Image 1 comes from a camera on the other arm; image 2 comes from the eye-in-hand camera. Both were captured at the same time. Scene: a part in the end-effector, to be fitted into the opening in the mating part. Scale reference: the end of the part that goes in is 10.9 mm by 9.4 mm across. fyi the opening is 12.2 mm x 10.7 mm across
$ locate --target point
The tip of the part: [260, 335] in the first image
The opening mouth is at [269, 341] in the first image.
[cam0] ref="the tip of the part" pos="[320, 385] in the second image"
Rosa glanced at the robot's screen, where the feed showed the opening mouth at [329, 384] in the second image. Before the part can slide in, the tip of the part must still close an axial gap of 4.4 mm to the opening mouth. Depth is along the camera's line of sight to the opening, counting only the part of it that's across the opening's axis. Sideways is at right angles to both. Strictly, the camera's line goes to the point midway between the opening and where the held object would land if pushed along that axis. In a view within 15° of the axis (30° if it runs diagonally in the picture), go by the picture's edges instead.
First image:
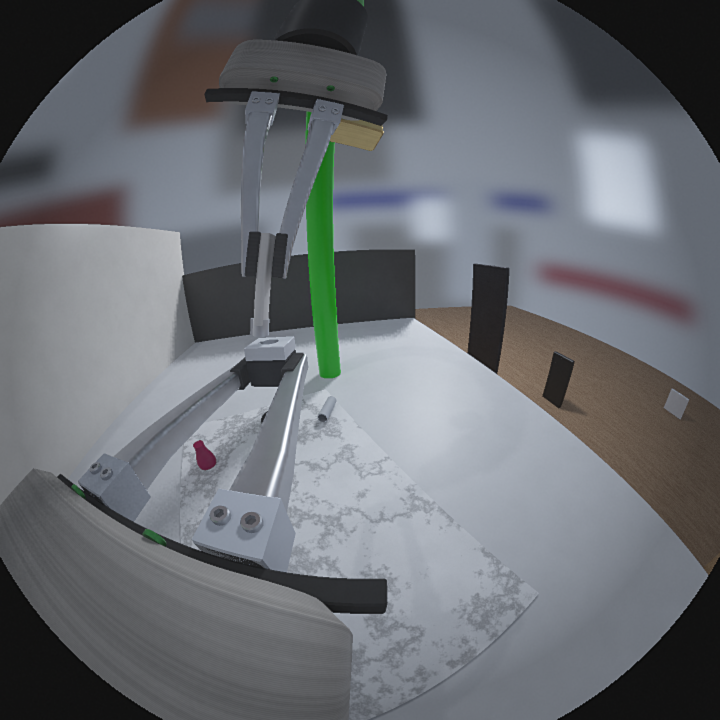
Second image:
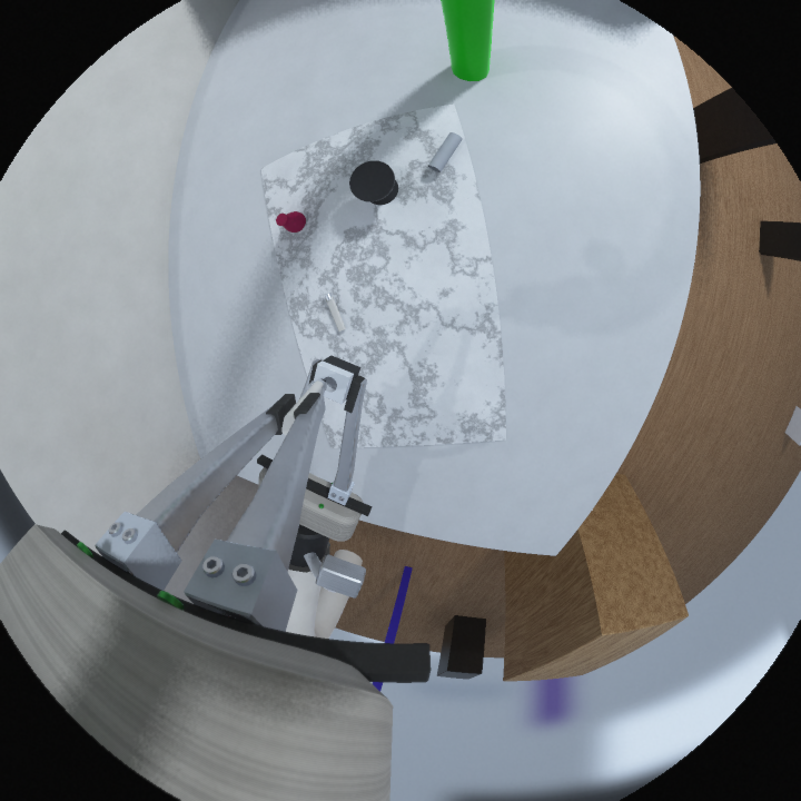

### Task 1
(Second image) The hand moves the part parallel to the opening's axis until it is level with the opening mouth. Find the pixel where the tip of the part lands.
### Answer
[323, 383]
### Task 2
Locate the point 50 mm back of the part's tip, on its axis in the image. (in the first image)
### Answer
[267, 246]
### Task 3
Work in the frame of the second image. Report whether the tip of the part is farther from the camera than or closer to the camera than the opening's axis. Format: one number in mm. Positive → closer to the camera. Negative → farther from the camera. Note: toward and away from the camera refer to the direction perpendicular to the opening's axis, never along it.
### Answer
-4
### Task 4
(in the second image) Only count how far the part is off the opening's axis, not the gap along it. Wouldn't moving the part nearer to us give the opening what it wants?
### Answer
Yes
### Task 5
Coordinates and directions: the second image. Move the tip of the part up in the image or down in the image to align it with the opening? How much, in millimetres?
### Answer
down, 3 mm
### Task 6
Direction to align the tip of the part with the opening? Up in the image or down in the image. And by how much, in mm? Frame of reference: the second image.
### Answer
down, 3 mm
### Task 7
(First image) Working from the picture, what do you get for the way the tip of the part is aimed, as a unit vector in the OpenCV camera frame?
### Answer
[-0.12, 0.95, 0.27]
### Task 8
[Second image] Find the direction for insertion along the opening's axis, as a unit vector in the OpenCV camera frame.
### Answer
[0.18, -0.39, 0.90]
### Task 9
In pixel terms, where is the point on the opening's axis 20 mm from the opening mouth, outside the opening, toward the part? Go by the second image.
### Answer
[316, 395]
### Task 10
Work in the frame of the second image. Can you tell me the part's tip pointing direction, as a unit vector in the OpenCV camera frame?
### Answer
[0.02, -0.38, 0.93]
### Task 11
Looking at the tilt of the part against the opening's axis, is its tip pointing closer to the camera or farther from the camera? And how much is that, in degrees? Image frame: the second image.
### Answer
farther, 8.1°
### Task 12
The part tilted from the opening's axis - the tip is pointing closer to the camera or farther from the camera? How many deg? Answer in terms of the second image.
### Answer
farther, 8.1°
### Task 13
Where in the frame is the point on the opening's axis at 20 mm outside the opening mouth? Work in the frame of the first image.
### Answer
[265, 307]
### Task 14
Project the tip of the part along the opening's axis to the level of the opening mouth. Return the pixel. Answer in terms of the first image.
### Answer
[261, 342]
